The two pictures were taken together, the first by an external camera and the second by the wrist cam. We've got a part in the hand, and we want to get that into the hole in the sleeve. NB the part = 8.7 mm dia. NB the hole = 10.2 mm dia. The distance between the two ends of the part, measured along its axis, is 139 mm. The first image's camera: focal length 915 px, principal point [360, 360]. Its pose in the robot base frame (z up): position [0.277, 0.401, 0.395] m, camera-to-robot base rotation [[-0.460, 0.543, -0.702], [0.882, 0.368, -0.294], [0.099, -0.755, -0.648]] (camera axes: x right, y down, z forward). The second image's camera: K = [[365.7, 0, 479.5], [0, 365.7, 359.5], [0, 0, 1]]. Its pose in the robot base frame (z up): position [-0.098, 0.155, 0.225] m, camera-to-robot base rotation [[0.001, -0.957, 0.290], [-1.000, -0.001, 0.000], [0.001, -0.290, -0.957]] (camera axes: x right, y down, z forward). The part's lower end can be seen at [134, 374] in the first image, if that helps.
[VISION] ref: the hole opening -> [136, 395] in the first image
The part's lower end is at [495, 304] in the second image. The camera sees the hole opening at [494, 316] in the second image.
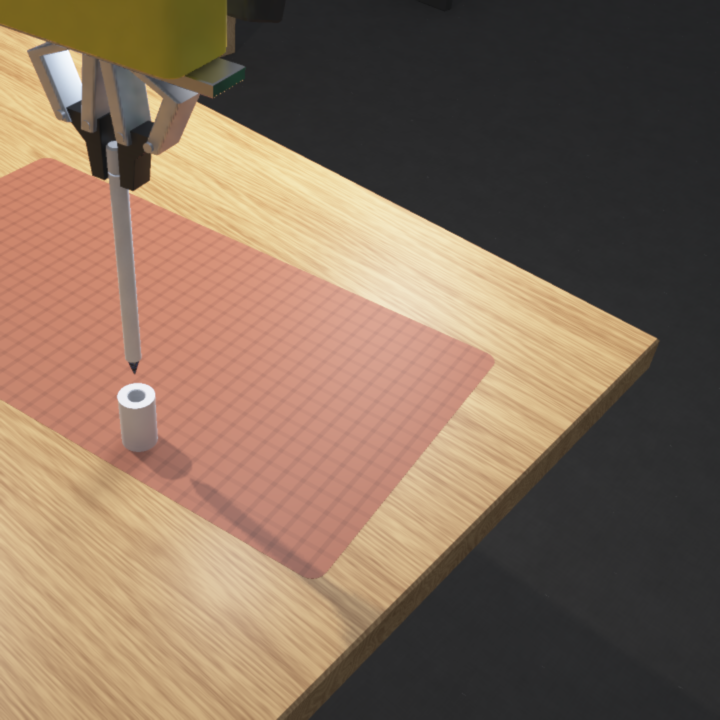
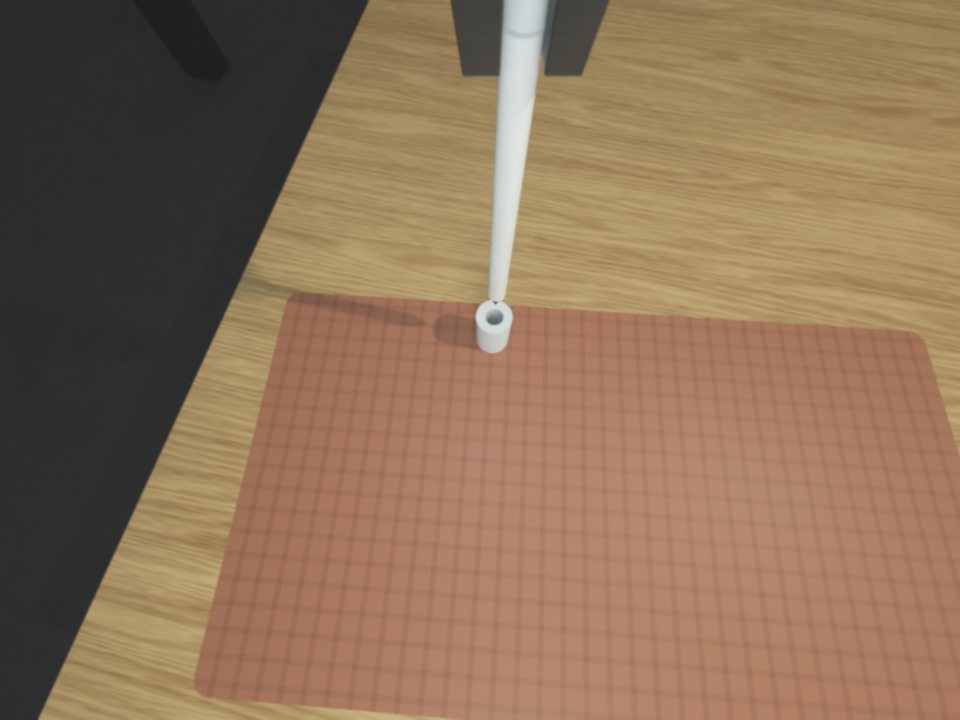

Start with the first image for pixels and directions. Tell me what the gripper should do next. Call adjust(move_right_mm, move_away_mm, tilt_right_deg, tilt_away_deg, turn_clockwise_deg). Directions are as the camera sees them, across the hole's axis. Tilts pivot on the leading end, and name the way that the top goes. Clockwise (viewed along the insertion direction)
adjust(0.0, -0.1, 0, 0, 0)

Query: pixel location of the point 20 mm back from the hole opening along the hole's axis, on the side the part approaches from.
[134, 369]

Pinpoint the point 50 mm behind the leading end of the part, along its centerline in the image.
[128, 301]

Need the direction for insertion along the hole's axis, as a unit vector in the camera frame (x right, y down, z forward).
[-0.10, 0.76, 0.65]

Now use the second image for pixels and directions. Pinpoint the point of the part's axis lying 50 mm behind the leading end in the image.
[500, 248]

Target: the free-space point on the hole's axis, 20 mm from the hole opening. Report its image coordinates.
[495, 300]

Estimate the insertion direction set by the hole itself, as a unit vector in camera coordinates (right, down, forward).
[0.00, 0.29, 0.96]

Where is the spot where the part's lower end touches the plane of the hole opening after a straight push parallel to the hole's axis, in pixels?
[494, 316]

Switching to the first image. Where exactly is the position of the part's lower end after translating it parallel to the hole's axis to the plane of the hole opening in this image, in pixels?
[136, 395]
